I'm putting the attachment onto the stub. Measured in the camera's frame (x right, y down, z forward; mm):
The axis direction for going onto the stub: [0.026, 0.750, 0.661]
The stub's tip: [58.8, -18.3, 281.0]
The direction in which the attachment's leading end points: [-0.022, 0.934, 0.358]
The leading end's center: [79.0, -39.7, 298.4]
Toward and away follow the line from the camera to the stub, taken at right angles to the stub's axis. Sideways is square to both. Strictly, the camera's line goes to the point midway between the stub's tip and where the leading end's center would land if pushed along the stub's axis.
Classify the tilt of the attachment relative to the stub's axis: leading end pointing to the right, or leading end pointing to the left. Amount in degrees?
3 degrees right
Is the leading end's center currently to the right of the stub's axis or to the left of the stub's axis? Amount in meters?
0.0125 m right
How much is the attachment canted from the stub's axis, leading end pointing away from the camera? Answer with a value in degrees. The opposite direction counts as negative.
-20
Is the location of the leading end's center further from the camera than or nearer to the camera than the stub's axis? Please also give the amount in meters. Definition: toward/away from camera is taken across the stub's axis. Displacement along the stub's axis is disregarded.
0.0316 m further
